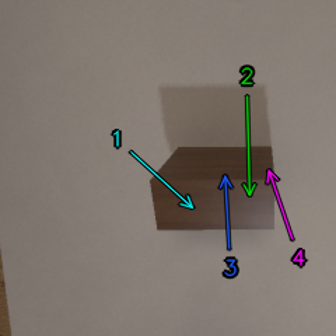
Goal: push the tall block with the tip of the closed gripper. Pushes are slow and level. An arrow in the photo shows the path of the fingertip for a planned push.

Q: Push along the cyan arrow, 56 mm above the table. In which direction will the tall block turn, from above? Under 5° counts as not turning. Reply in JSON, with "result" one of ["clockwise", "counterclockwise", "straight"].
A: {"result": "counterclockwise"}
